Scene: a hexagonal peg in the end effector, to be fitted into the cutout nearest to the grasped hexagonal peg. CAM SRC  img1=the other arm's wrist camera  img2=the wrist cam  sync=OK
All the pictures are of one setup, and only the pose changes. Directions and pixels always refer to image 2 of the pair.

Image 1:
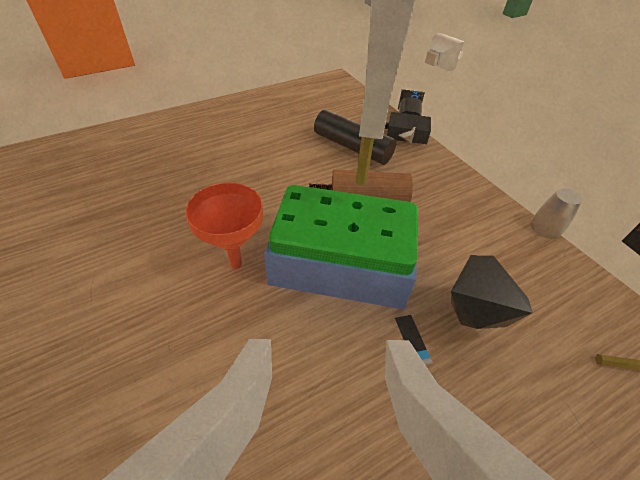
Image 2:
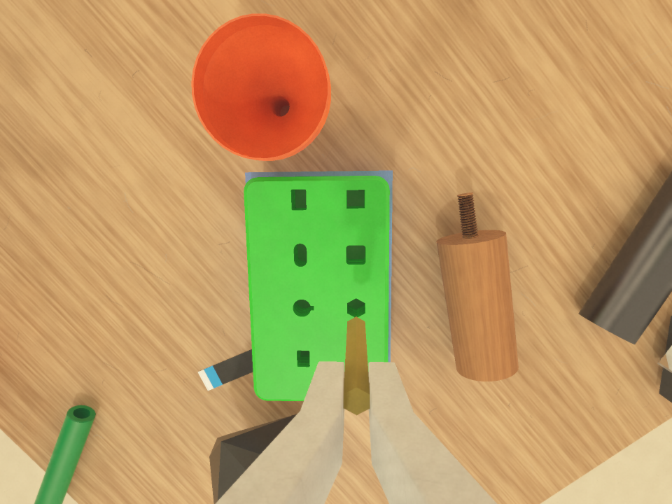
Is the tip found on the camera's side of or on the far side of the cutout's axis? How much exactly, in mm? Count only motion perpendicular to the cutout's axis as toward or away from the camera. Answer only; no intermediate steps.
0.0 mm

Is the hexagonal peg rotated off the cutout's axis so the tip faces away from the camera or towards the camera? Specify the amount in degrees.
0.0°

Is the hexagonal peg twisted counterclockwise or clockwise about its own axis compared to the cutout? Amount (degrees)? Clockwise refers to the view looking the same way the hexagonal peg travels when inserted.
0.0°
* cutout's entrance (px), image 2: [356, 308]
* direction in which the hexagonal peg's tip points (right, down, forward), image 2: [0.05, -0.18, 0.98]
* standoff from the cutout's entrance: 22.3 mm

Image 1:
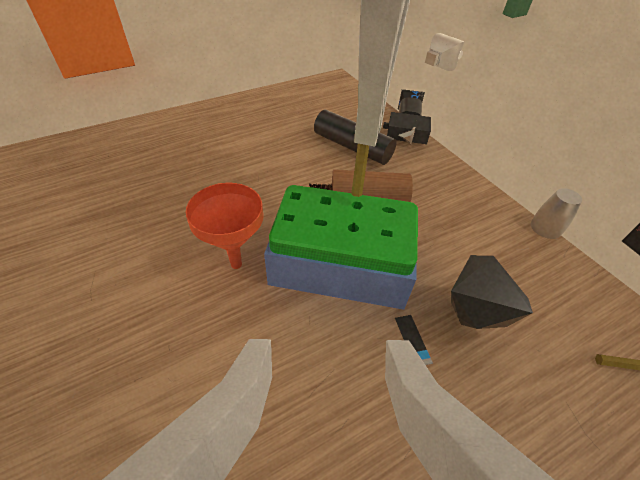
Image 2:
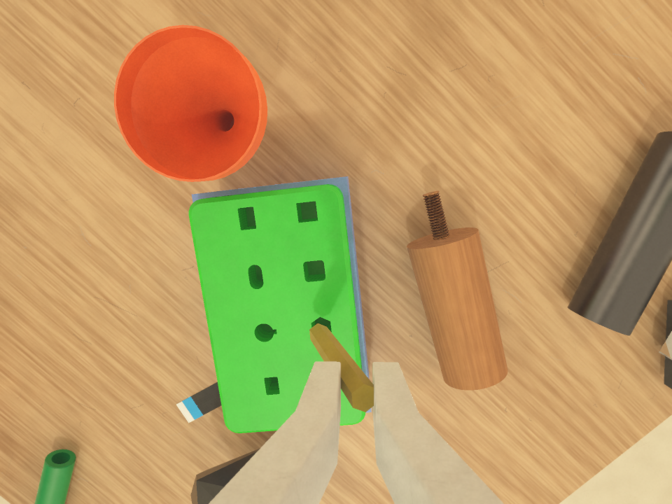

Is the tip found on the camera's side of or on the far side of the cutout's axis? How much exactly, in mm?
1.5 mm to the camera's side

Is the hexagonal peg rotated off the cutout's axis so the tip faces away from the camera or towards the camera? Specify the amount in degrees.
6.8° away

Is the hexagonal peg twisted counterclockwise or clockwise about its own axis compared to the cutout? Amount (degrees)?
2.5° clockwise
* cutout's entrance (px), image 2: [321, 327]
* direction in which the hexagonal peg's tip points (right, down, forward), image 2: [-0.26, -0.13, 0.96]
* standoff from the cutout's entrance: 10.3 mm
